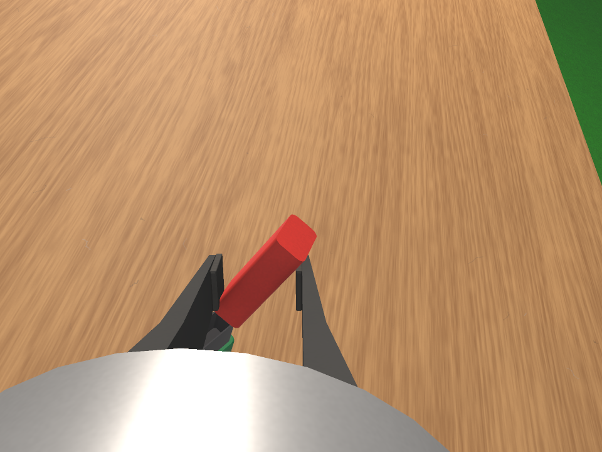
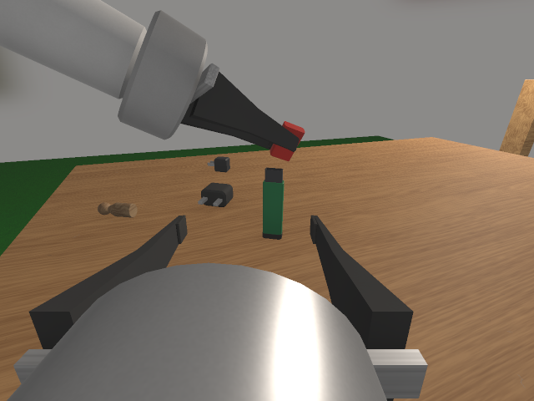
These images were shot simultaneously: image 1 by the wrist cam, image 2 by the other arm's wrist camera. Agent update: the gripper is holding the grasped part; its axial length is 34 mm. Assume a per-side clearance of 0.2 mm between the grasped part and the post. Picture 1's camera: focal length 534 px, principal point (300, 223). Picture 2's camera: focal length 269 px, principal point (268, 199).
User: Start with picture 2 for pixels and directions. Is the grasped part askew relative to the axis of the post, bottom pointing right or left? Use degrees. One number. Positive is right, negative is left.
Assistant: -23.0
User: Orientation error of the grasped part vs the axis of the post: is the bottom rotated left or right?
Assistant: Left
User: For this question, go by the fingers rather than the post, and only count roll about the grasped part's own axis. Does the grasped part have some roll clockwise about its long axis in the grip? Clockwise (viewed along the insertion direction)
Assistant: Yes
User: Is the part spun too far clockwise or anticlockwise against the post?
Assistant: anticlockwise
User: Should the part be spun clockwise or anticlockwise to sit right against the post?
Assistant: clockwise
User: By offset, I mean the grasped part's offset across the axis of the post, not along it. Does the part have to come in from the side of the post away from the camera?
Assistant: No
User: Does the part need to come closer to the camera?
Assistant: No.
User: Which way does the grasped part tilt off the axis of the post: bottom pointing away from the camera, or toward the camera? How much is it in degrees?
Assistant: Away, 15.0 degrees
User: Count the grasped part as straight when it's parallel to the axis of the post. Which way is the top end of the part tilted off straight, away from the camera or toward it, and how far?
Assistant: Toward the camera, 15.0 degrees
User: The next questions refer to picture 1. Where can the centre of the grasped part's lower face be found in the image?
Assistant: (235, 302)
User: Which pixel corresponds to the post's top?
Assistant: (209, 329)
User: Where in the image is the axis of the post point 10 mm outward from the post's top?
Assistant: (212, 314)
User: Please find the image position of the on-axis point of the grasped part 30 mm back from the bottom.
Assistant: (290, 244)
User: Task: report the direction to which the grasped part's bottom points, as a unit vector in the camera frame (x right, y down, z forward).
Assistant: [-0.61, 0.66, 0.44]
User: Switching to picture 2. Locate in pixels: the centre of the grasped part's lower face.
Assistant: (279, 156)
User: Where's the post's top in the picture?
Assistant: (273, 169)
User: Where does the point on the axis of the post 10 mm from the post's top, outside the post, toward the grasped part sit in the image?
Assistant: (274, 159)
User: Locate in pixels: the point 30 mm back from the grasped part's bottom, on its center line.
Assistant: (292, 130)
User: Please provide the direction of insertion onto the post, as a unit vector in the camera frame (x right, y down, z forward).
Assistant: [-0.02, 0.91, 0.40]
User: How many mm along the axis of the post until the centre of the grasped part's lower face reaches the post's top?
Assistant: 15 mm
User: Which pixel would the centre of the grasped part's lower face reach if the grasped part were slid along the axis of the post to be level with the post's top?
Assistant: (279, 170)
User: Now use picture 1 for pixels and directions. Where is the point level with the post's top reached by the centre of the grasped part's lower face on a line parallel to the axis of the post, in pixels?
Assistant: (228, 326)
